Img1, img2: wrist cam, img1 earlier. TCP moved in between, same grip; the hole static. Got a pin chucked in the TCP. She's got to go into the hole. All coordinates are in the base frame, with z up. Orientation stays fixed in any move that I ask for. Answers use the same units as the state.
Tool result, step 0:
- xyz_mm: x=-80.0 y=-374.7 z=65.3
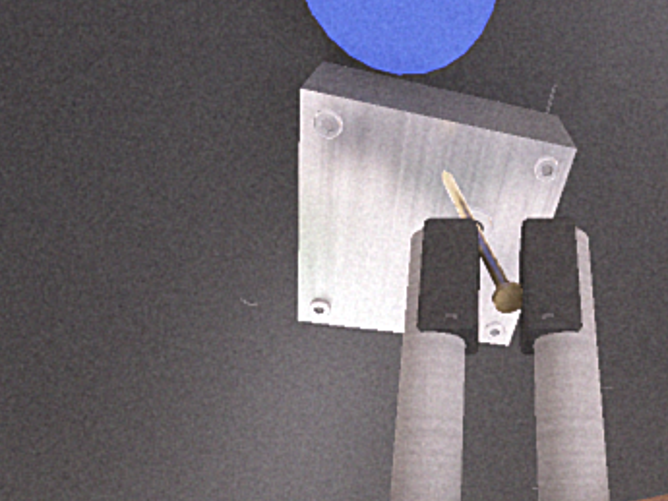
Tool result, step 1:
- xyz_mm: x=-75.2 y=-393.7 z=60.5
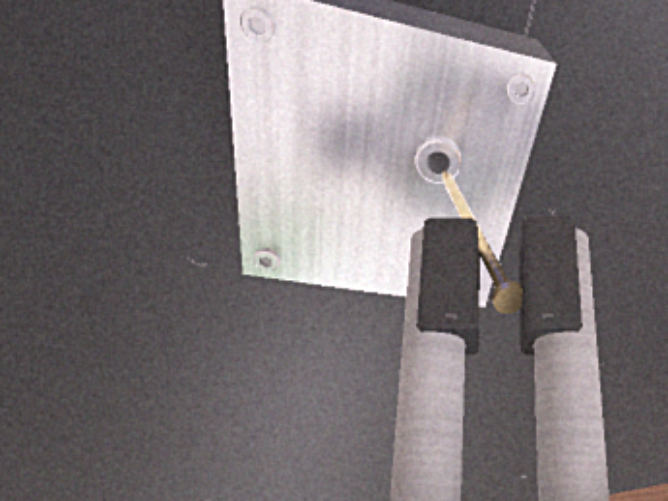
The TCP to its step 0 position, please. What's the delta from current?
x=-4.8 y=19.0 z=4.8
